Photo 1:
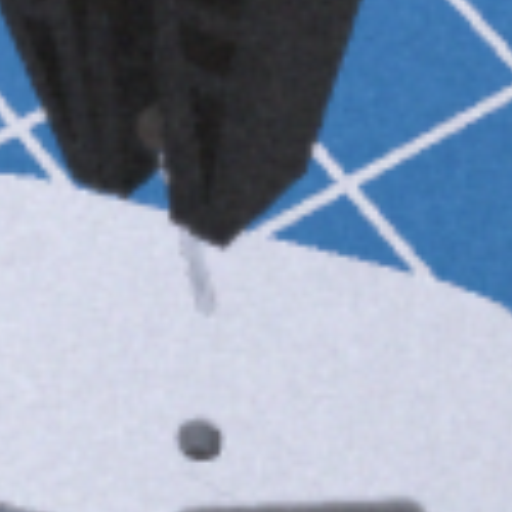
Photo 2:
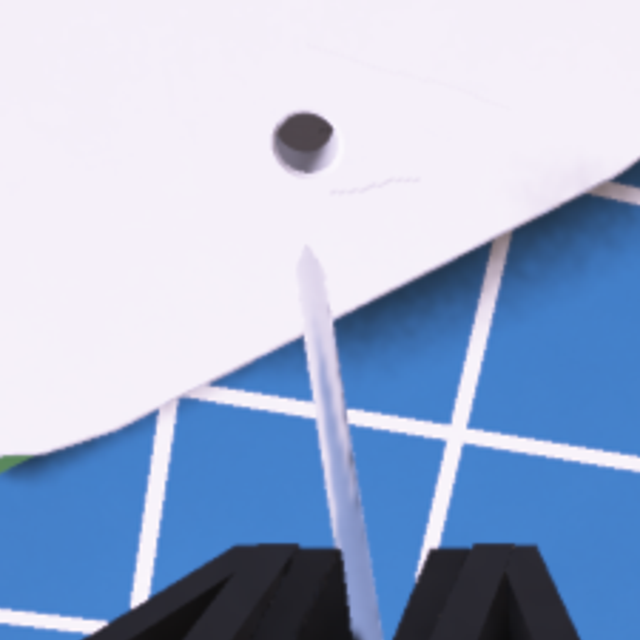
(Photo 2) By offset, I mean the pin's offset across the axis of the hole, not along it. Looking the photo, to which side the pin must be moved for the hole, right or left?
Right
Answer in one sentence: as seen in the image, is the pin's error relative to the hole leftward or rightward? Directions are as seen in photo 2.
Its error is leftward.
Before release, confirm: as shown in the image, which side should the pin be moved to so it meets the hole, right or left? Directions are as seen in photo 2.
Right
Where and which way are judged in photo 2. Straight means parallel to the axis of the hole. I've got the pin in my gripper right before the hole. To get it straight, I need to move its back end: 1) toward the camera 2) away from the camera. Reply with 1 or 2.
1
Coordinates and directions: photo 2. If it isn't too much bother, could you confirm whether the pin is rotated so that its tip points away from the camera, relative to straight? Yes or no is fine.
No
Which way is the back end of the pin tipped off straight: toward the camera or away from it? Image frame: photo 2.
The back end is tipped away from the camera.
